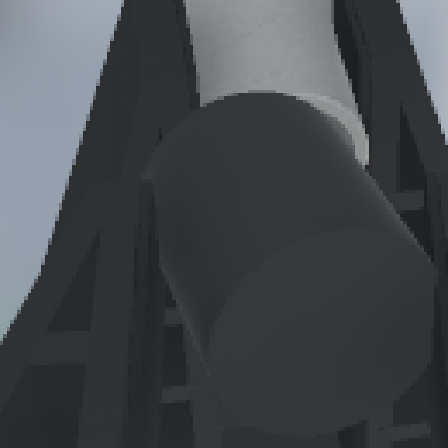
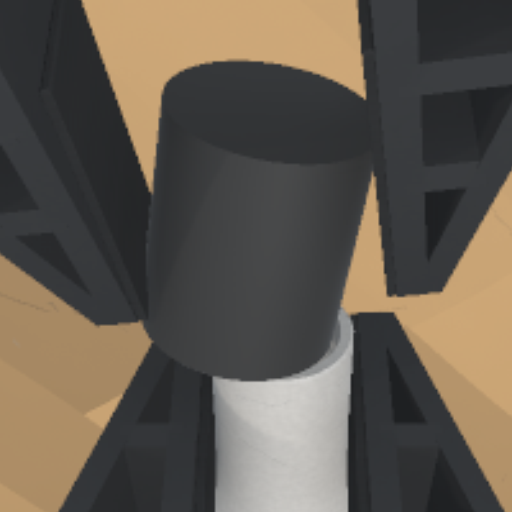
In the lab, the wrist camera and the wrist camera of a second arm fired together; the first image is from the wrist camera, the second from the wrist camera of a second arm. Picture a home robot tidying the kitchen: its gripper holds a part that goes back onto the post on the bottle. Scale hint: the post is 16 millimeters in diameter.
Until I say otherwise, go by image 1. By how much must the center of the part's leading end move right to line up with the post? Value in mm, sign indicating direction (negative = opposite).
5

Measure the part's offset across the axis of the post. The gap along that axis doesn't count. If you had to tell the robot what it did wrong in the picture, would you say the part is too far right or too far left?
I'd say it's too far left.

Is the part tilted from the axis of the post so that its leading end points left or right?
left

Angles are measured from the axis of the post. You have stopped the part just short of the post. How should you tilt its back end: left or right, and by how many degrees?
Left, 10°

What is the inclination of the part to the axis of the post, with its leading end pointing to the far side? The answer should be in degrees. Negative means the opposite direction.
5

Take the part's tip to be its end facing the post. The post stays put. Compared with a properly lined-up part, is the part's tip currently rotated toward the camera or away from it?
The tip is rotated 5° away from the camera.
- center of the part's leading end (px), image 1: (244, 187)
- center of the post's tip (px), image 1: (289, 161)
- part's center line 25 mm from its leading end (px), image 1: (330, 336)
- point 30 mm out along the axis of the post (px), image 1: (346, 381)
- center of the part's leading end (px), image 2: (237, 320)
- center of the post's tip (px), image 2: (281, 330)
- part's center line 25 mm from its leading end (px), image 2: (273, 109)
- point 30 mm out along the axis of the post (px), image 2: (281, 89)
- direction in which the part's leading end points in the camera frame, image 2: [-0.16, 0.77, 0.61]
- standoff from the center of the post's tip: 2 mm
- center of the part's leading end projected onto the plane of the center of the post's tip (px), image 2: (237, 334)
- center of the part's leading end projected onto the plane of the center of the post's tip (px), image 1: (241, 173)
